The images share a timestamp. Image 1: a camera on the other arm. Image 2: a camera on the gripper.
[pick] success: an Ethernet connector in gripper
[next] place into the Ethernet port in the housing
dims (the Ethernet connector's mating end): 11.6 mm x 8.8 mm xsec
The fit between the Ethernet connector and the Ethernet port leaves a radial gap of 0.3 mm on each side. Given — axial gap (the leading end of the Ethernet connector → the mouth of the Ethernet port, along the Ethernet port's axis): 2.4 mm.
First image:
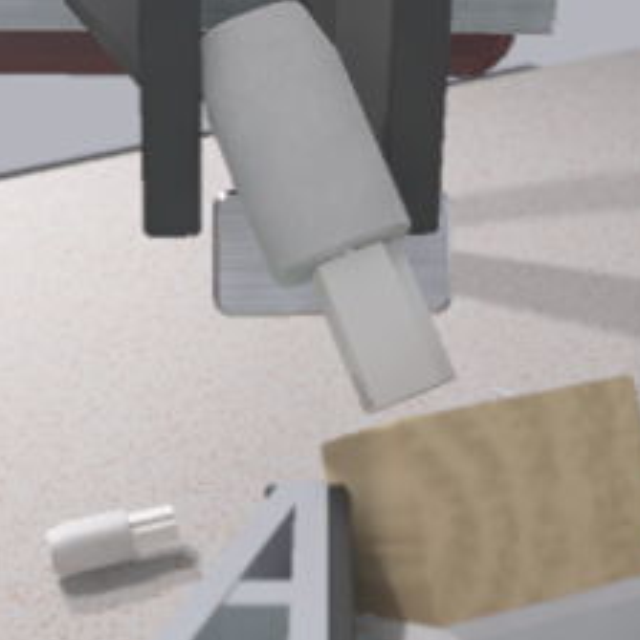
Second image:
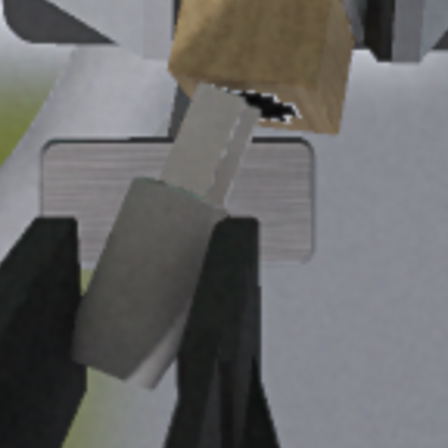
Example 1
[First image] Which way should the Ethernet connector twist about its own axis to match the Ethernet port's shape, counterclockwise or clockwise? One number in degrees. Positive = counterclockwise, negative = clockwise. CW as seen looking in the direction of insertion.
13

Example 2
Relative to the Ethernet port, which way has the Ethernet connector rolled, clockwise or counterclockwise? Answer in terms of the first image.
clockwise

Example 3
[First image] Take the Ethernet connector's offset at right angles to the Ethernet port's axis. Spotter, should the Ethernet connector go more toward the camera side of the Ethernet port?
Yes

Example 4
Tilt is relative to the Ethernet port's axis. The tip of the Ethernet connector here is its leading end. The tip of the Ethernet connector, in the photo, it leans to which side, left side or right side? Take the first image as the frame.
right

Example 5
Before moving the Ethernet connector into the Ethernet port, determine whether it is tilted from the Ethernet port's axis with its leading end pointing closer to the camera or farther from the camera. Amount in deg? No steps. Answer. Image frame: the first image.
farther, 4 degrees

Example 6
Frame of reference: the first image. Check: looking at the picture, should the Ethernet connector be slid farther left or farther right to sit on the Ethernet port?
Farther right

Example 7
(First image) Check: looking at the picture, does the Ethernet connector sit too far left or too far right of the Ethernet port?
Too far left
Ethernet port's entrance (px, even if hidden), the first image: (464, 410)
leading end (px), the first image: (401, 400)
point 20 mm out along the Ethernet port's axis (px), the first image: (416, 201)
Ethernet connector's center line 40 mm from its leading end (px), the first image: (251, 38)
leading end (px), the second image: (224, 99)
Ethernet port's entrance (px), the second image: (256, 106)
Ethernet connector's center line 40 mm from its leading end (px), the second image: (113, 370)
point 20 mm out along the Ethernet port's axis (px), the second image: (231, 236)
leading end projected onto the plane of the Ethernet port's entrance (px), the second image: (227, 84)
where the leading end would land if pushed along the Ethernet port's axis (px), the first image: (407, 424)
